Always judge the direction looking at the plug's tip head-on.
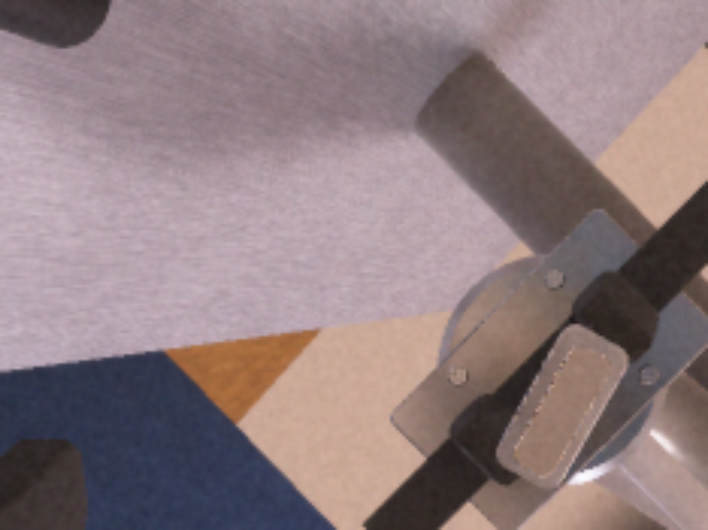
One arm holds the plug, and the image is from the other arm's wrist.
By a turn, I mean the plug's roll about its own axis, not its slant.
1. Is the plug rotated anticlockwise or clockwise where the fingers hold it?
Anticlockwise
